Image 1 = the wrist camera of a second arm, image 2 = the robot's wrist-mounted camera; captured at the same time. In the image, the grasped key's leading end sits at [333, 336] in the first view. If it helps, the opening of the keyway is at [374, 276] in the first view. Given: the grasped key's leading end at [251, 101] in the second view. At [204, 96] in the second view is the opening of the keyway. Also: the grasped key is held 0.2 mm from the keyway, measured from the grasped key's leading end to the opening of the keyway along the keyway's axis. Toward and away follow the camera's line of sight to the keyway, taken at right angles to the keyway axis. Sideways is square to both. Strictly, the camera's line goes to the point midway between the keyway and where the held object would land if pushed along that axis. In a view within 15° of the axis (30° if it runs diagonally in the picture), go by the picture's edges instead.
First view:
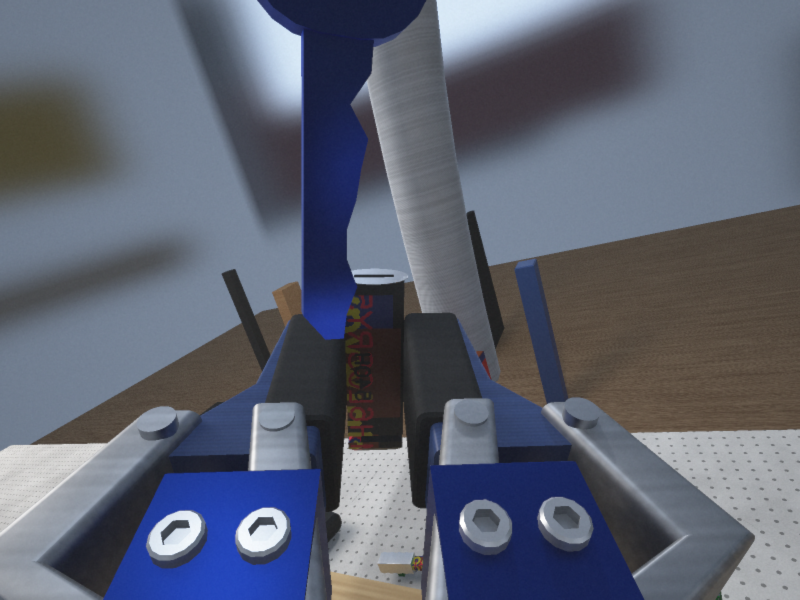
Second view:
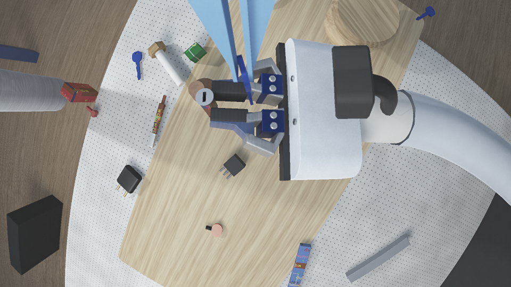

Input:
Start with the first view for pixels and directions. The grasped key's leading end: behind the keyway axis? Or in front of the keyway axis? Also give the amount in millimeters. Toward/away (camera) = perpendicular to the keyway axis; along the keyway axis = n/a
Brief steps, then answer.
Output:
The first view: tip at [333, 336], keyway at [374, 276]
The second view: tip at [251, 101], keyway at [204, 96]
Let g be the gap along the axis, d the offset away from the first view's camera, and s the offset to the right in the first view
s ≈ -6.3 mm
In the first view it looks -7.3 mm out along the axis: 0.97 g + 0.22 d + 0.01 s = -7.3
In the second view it looks 25.1 mm across the axis (right is positive): -0.86 d + 0.52 s = 25.1
Solving: g = 0.0 mm, d = -33.0 mm
So: 33.0 mm in front

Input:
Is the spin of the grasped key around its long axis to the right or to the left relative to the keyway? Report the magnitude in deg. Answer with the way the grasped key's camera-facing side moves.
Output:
15° right

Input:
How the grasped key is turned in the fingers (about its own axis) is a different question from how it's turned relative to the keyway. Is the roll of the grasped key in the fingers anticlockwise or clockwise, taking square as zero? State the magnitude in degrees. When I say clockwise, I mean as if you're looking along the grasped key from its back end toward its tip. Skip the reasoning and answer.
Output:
15° anticlockwise

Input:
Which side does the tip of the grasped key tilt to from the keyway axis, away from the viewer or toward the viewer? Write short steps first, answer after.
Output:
If it were straight, the grasped key would be seen about 69° from end-on
It's seen about 72° from end-on
Its back end leans 72 - 69 = 3° away from the viewer, so its tip points toward the viewer
So: toward

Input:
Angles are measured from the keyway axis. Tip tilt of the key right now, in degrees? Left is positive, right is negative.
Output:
+3°

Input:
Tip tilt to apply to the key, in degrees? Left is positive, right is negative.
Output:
-3°
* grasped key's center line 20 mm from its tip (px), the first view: [335, 164]
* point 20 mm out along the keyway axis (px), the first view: [373, 168]
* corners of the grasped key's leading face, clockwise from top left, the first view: [322, 334], [340, 333], [343, 338], [325, 339]
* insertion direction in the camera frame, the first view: [-0.01, 0.96, 0.28]
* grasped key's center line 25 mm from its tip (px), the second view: [247, 86]
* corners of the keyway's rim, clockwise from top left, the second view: [202, 91], [206, 91], [205, 101], [202, 102]
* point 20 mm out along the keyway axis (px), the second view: [197, 86]
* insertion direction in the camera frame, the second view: [0.04, 0.17, 0.98]
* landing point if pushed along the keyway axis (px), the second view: [251, 102]
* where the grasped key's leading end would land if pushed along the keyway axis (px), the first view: [333, 338]

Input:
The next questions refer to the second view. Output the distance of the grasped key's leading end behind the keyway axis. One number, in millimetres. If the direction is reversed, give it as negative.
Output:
-17.4

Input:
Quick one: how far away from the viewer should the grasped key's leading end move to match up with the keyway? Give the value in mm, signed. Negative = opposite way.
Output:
17.4
